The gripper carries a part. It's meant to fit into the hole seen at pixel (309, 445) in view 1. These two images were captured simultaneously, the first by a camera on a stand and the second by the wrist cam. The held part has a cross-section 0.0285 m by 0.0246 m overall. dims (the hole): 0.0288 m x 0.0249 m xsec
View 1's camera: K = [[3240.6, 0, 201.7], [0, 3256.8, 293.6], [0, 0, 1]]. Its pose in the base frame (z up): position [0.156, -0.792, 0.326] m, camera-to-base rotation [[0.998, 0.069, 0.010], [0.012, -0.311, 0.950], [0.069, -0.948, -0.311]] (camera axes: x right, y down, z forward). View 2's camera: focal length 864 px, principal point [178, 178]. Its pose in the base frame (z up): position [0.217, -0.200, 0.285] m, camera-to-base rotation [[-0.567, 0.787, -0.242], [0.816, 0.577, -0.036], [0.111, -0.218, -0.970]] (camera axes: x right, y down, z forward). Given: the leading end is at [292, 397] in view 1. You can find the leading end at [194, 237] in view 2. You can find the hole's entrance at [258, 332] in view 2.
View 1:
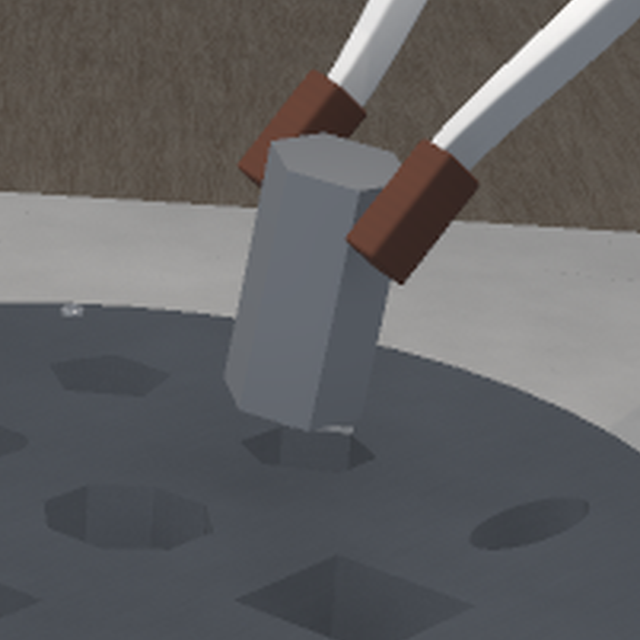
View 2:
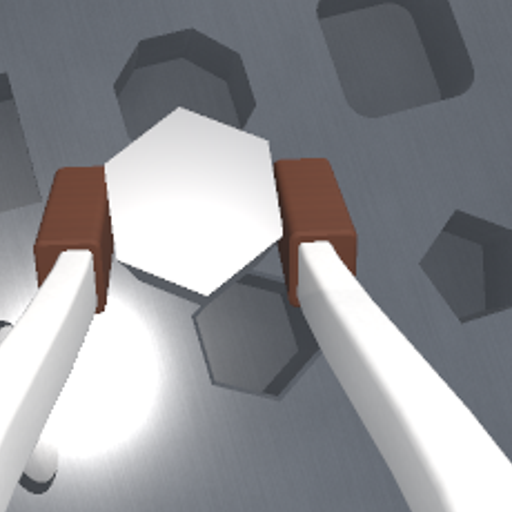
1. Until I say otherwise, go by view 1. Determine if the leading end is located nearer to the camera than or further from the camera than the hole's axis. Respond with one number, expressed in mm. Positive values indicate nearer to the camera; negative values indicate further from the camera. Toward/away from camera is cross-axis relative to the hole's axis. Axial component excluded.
+24.5
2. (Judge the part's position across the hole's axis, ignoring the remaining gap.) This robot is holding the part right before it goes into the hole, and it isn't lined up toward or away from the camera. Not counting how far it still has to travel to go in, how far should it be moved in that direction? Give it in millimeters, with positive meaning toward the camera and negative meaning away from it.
-24.5 mm
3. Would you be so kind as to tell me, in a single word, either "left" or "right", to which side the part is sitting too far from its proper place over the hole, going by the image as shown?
left
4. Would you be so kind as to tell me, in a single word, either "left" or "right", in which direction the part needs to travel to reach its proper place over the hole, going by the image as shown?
right
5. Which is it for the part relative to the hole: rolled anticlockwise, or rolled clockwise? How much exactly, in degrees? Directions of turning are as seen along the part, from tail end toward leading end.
8 degrees clockwise
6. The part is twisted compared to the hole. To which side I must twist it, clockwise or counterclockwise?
Counterclockwise
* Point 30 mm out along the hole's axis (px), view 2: [290, 325]
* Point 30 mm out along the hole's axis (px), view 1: [321, 306]
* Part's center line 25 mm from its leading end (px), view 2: [193, 221]
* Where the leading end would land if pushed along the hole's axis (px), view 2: [183, 250]
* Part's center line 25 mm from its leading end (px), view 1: [316, 281]
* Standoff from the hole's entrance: 18.8 mm
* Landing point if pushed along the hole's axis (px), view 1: [284, 487]
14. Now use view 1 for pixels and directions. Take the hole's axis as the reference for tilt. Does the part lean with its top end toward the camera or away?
toward
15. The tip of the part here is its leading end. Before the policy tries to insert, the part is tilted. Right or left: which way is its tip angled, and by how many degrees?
Left, 7 degrees
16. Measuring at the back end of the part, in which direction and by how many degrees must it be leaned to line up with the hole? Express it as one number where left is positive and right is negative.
+7°
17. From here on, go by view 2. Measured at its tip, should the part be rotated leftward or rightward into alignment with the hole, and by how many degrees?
Leftward, 8°
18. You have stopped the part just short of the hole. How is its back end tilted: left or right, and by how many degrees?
Left, 8°
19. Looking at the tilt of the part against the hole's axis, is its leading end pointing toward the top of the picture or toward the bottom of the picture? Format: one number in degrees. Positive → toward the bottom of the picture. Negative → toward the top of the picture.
-2
